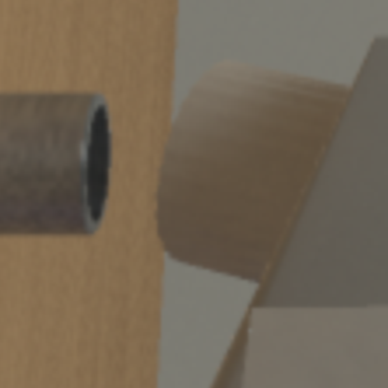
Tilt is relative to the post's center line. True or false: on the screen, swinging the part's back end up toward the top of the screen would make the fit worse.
False

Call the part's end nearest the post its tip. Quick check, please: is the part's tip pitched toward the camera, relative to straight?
No
